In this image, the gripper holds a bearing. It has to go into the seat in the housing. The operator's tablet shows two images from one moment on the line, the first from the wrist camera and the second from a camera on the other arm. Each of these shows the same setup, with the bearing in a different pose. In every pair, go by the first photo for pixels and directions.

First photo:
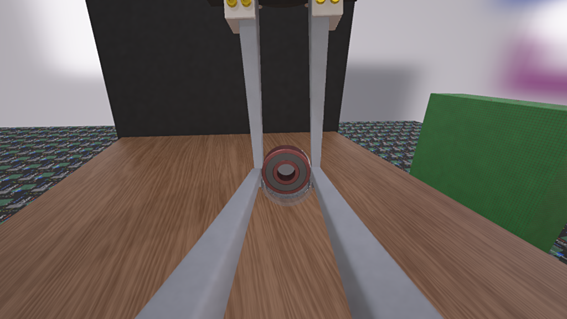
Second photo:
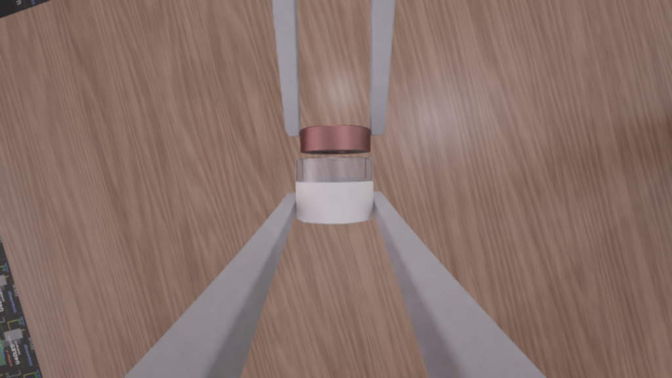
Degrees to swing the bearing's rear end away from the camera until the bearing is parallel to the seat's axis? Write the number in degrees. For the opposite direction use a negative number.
0.0

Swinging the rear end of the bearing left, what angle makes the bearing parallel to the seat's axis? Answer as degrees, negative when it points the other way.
0.0

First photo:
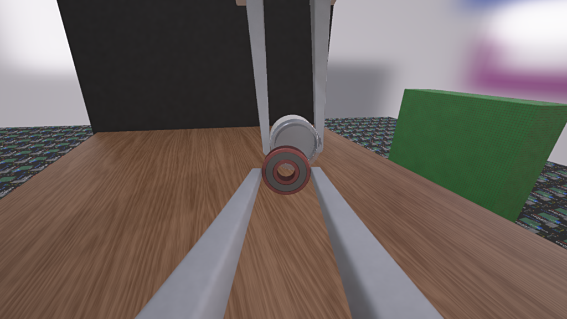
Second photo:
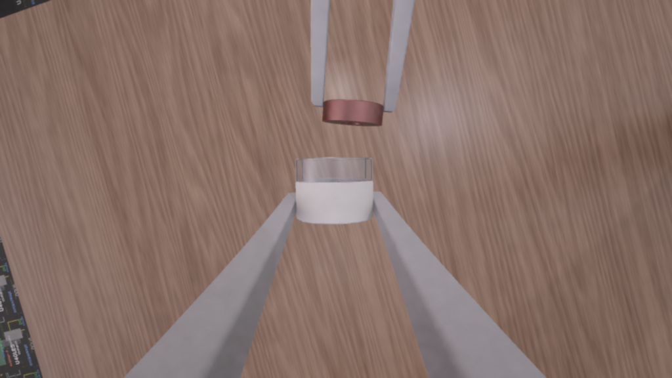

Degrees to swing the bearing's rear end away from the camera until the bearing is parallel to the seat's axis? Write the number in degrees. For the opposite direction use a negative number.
7.0

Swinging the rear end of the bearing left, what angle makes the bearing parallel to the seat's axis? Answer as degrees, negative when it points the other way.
-3.2

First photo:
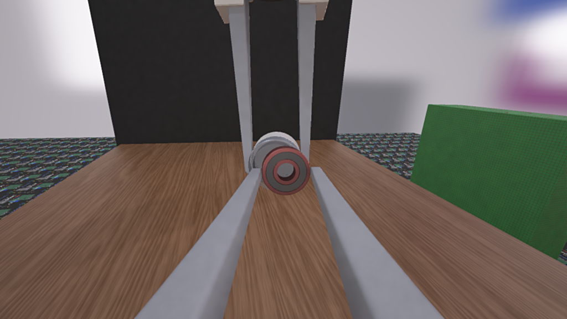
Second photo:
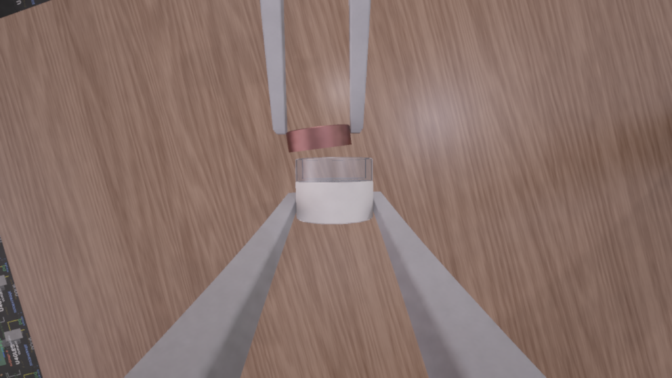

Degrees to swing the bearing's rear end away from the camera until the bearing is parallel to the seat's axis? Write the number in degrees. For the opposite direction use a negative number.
5.8

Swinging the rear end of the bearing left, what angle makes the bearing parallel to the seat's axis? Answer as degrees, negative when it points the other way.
5.9

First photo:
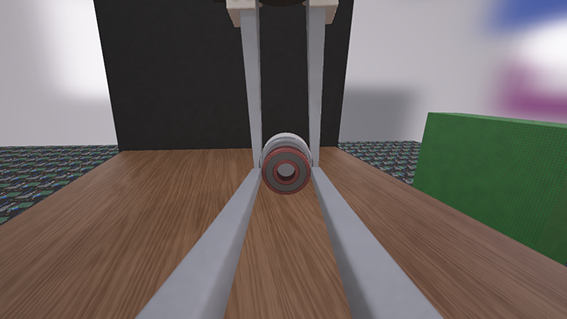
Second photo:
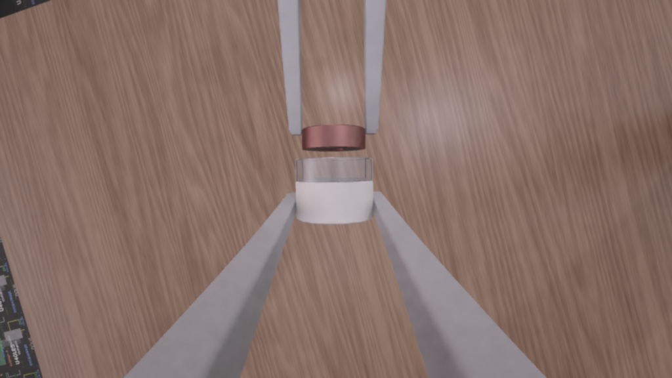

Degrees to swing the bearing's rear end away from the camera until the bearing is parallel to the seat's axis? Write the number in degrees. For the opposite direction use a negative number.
0.0

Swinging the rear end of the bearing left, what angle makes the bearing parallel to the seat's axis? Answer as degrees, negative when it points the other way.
0.0
